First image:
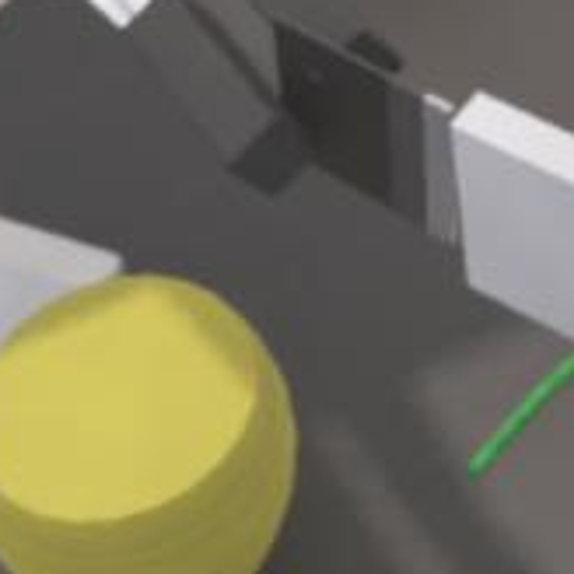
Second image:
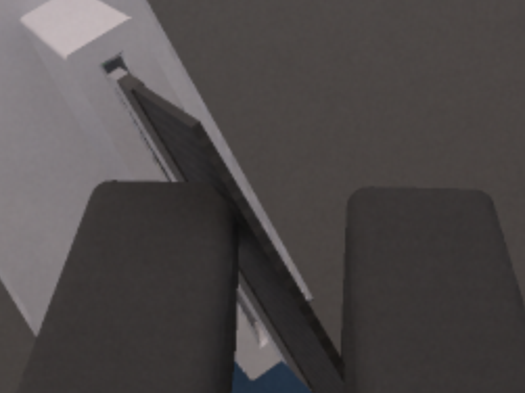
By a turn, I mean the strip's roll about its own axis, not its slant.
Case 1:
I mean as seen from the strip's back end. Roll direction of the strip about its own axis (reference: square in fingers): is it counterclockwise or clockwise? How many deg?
Counterclockwise, 33 degrees
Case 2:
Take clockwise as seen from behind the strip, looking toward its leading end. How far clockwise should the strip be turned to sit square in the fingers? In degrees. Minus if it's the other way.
33
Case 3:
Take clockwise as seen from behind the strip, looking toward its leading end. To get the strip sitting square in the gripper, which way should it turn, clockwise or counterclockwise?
Clockwise
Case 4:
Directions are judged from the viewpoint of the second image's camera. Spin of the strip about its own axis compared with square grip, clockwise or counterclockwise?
Counterclockwise
